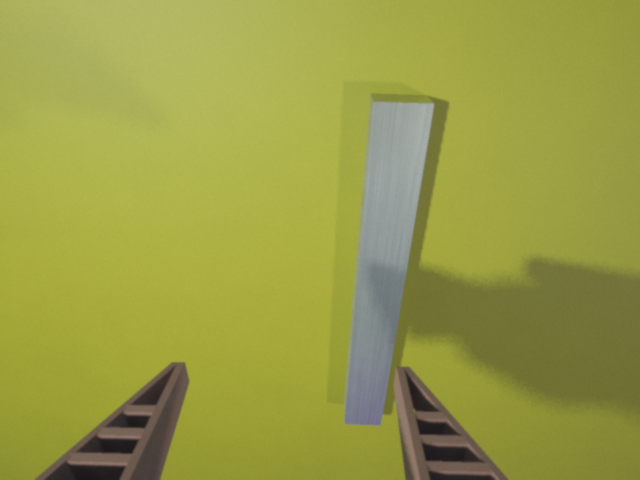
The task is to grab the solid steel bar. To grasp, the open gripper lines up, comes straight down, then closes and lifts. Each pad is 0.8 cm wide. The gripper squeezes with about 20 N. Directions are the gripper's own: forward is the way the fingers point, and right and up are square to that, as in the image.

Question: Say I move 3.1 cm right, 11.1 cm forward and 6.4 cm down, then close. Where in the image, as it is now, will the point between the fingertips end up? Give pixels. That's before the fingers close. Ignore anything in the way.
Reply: (362, 298)

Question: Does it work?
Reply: Yes
